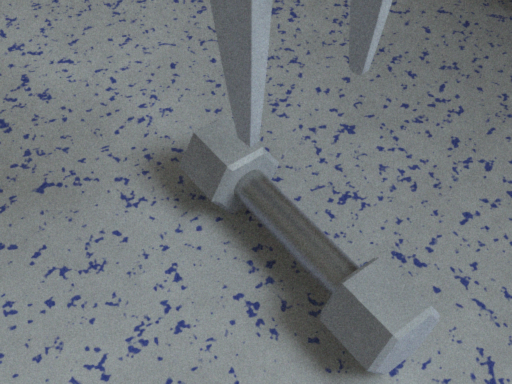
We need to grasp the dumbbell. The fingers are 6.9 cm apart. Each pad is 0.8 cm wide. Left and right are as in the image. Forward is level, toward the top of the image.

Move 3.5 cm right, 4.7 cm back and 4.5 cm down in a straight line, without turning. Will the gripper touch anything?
No.
